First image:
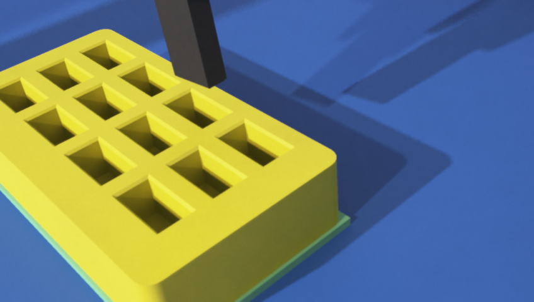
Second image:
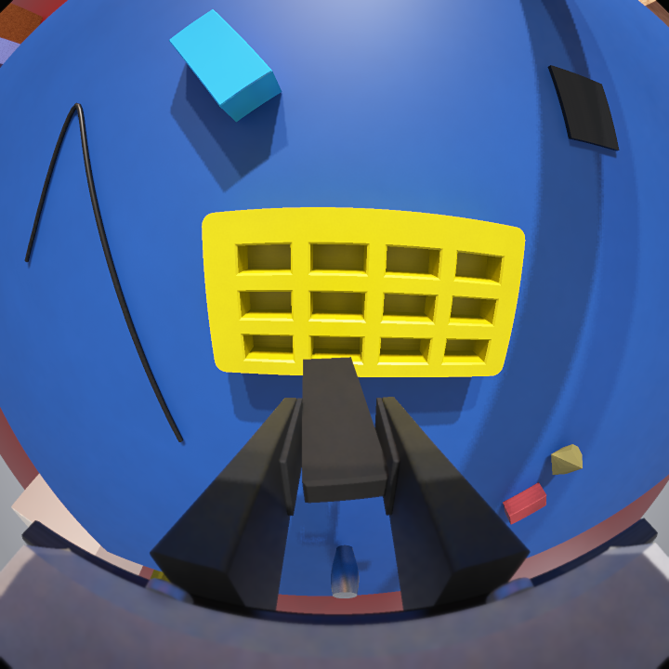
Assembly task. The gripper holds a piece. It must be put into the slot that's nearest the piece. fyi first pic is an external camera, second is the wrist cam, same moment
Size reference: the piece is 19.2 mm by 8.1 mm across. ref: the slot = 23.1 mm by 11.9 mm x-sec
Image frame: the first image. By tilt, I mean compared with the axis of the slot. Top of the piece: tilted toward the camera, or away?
Away
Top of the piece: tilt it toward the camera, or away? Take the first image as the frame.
Toward
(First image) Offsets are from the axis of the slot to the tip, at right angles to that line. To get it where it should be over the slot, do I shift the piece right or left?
left
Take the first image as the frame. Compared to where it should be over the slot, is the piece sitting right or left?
right
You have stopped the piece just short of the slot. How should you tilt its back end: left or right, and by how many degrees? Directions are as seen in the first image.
Right, 3.4°
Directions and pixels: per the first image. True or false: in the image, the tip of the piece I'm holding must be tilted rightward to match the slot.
False
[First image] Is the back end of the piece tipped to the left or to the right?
left
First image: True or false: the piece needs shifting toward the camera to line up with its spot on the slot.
False
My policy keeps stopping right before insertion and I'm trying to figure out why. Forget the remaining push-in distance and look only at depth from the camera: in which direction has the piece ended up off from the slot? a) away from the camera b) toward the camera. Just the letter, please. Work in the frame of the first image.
b
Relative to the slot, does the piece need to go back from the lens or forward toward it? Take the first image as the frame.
Back from the lens, 2.1 mm.
